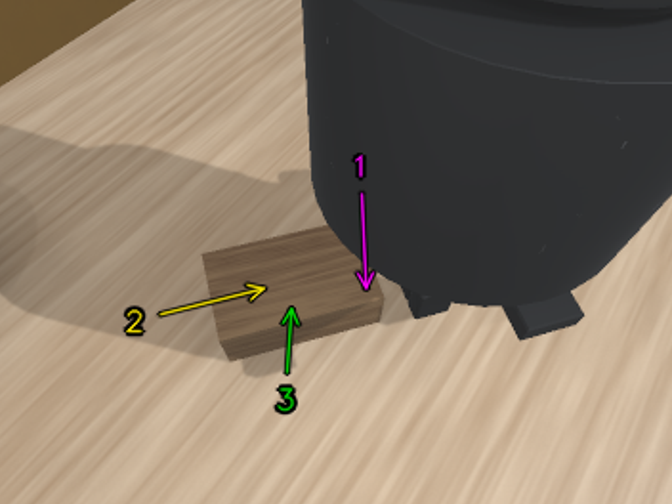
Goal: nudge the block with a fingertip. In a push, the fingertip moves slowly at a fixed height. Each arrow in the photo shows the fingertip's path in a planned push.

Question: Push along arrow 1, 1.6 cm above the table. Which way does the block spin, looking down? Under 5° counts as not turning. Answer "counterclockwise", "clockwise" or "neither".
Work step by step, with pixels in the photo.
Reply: The push goes from (361, 193) to (366, 288).
In the photo, it goes mostly down.
The center of mass is at (293, 288). Projected to the push's height, it's at (291, 281).
The push's line passes right of the center of mass.
Pushing down, right of the center of mass, turns it clockwise.
Answer: clockwise
